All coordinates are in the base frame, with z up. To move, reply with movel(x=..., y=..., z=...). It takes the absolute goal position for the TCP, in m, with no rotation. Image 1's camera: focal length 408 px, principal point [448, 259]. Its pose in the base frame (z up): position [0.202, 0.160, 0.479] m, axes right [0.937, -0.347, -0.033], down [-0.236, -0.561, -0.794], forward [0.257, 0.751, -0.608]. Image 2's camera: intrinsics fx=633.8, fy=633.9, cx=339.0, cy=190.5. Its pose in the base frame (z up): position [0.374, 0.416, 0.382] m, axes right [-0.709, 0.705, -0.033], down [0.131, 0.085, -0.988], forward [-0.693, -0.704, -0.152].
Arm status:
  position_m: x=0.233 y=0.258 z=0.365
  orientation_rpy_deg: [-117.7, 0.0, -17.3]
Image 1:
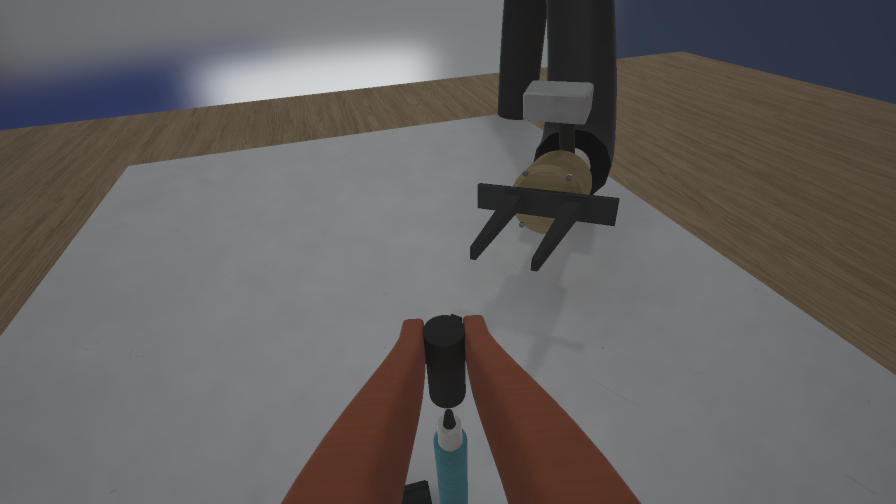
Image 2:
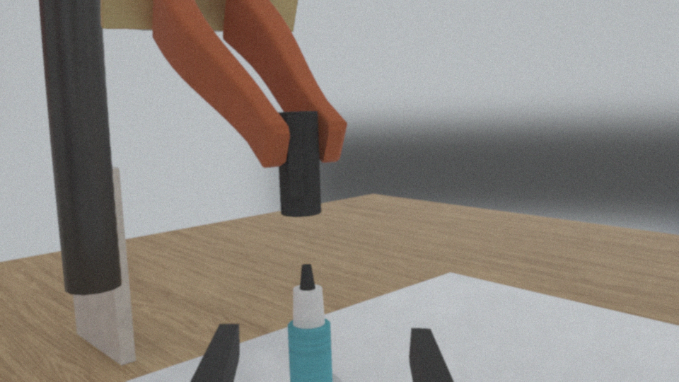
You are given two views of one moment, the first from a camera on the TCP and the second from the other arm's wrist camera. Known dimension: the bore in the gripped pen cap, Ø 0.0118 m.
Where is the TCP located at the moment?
x=0.233 y=0.258 z=0.365
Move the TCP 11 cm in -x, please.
movel(x=0.123, y=0.258, z=0.365)
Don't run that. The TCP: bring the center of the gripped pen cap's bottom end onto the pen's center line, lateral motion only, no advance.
movel(x=0.234, y=0.261, z=0.365)
